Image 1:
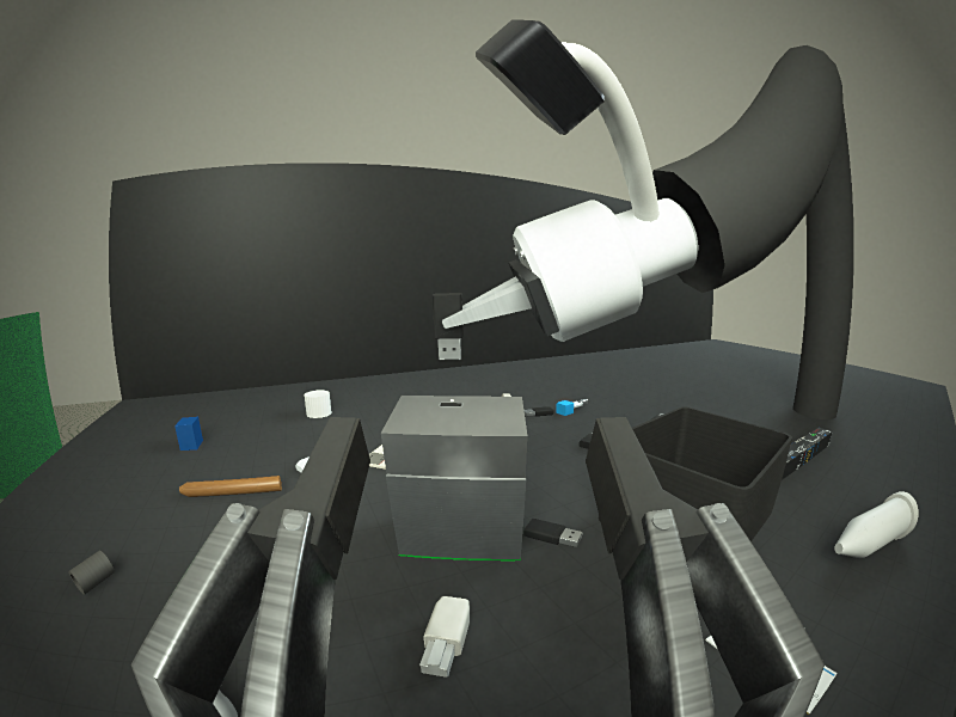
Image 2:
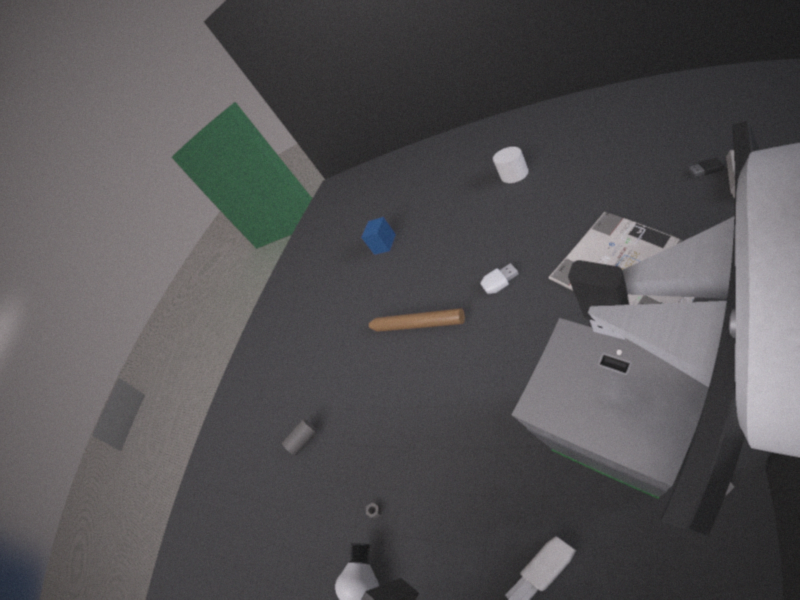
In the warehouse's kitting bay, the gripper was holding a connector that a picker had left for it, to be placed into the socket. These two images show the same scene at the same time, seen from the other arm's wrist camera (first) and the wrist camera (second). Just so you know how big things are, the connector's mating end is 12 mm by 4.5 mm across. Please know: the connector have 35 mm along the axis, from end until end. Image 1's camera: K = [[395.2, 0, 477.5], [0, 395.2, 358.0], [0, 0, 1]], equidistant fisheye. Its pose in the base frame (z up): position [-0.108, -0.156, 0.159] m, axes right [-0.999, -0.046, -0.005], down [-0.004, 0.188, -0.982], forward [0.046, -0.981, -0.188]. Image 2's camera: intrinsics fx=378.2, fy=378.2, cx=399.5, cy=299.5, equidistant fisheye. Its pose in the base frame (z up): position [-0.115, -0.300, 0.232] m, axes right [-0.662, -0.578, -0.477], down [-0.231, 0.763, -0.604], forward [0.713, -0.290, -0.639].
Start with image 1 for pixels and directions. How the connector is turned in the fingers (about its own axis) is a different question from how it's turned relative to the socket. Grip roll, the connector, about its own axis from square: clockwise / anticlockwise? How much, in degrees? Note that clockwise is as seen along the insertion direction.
0°
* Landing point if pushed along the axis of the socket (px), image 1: [451, 403]
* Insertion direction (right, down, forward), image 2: [0.55, 0.50, 0.67]
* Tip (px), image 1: [450, 358]
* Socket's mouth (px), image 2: [614, 363]

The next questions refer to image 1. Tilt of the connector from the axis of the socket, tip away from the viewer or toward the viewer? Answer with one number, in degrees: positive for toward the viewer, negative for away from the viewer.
-1
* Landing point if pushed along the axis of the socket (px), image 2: [617, 359]
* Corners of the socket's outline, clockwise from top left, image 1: [440, 402], [462, 403], [461, 406], [439, 406]
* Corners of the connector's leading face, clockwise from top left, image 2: [597, 320], [629, 328], [625, 340], [593, 331]
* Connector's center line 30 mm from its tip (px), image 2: [598, 284]
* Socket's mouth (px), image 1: [451, 404]

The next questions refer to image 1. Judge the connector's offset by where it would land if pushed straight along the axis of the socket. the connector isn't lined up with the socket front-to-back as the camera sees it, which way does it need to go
forward, toward the camera
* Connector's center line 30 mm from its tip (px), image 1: [447, 304]
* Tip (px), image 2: [611, 330]
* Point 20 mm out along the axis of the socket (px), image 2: [610, 343]
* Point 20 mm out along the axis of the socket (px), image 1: [449, 371]
